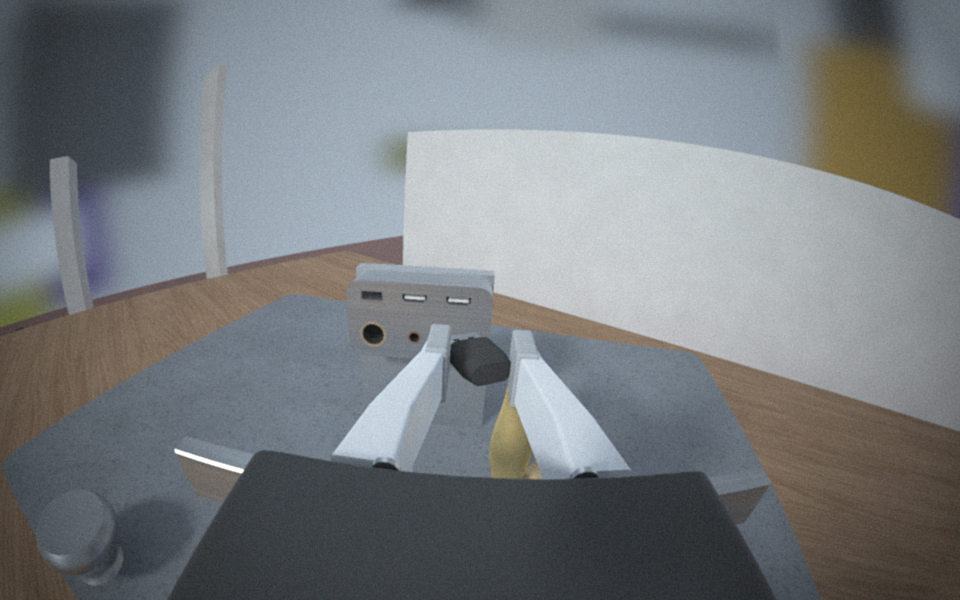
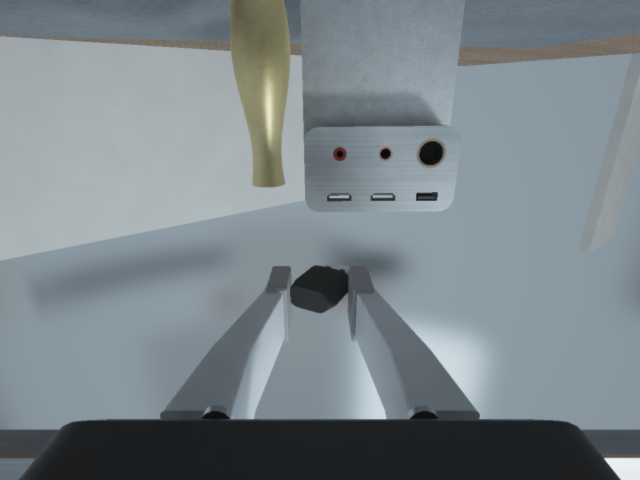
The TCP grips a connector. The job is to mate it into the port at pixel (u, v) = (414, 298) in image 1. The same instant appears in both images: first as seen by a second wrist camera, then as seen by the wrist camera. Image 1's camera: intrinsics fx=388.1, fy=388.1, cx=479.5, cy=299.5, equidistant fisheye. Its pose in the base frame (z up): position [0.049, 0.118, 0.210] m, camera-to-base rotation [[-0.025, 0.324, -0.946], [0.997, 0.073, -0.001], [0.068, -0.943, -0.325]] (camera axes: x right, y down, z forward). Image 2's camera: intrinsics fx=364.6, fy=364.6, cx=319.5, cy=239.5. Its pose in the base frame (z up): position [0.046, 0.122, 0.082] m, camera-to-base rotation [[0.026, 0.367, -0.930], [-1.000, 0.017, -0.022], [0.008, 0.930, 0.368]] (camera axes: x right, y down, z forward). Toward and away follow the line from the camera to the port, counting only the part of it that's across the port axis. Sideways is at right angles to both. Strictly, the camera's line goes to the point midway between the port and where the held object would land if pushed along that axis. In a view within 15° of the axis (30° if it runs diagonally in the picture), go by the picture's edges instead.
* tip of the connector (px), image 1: (458, 339)
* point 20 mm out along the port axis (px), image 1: (408, 310)
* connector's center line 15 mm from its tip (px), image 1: (476, 357)
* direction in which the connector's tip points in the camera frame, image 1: [-0.46, -0.33, 0.82]
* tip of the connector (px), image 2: (339, 269)
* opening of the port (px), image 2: (383, 196)
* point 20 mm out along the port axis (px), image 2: (389, 206)
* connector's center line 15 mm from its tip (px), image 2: (323, 285)
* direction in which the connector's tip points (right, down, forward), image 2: [0.46, -0.31, 0.83]
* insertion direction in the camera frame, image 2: [0.00, -0.37, 0.93]
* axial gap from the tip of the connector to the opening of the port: 73.1 mm
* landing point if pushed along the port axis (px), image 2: (333, 214)
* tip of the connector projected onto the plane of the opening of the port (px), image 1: (465, 284)

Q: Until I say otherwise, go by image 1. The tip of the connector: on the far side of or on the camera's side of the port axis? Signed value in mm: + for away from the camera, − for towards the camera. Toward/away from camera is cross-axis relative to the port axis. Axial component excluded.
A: -17.3

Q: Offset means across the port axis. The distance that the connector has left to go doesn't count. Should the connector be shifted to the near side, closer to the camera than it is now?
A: No

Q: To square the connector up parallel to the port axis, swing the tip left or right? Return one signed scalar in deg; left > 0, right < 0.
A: -27

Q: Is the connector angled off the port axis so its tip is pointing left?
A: yes

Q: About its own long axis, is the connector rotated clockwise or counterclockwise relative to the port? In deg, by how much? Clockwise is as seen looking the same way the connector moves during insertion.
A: 0 degrees

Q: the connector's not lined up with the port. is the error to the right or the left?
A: to the right

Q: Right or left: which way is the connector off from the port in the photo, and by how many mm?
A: Right, 24.9 mm

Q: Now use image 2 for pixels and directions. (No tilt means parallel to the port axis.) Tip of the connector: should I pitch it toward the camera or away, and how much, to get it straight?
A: Toward, 11°

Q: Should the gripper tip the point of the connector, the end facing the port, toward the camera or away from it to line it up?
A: Toward the camera
